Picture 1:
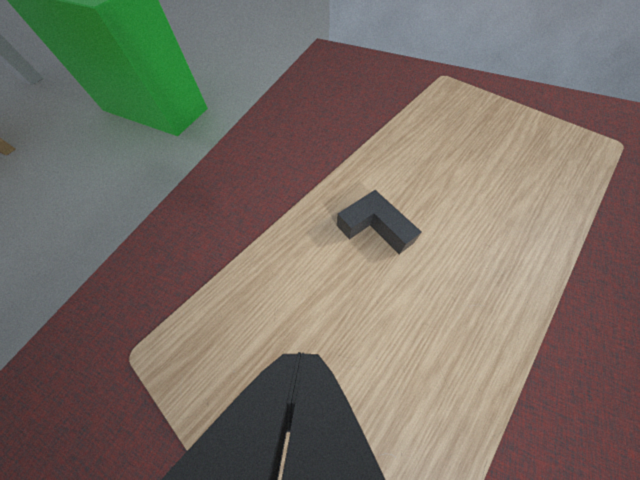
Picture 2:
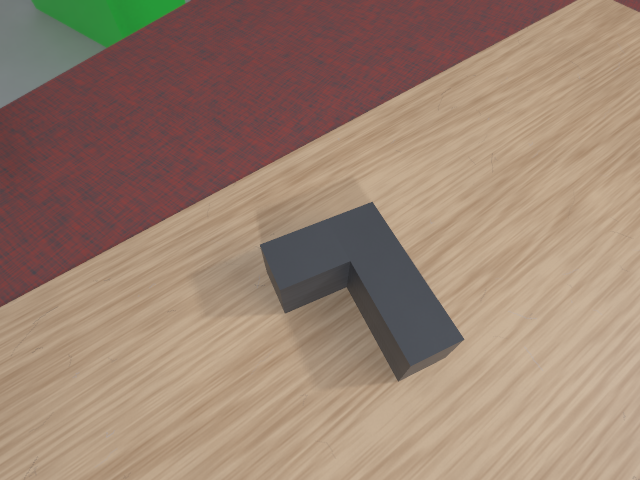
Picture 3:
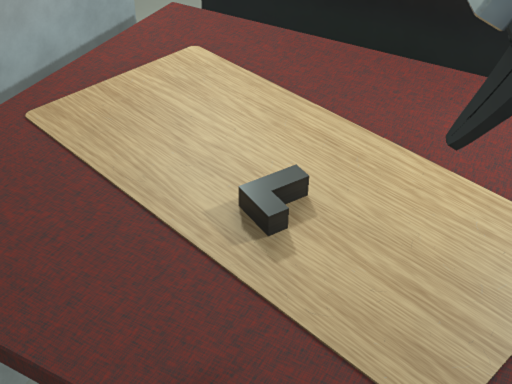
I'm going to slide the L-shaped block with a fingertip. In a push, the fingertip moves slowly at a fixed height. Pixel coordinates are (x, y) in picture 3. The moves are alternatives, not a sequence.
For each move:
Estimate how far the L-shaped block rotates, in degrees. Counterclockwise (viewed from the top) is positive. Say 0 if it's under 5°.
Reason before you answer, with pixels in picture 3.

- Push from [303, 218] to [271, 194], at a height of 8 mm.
Center of mass: [272, 197]
Looking along the push, its line passes 7 mm right of the center of mass.
Pushing on the right turns it counterclockwise.
Answer: 26

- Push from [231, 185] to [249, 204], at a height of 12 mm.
Center of mass: [272, 197]
Looking along the push, its line passes 25 mm right of the center of mass.
Pushing on the right turns it counterclockwise.
Answer: 37

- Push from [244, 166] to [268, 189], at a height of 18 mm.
Center of mass: [272, 197]
The line of the push goes through the center of mass.
That leaves almost no lever to turn it.
Answer: 0

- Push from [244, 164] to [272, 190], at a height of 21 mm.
Center of mass: [272, 197]
The line of the push goes through the center of mass.
That leaves almost no lever to turn it.
Answer: 0
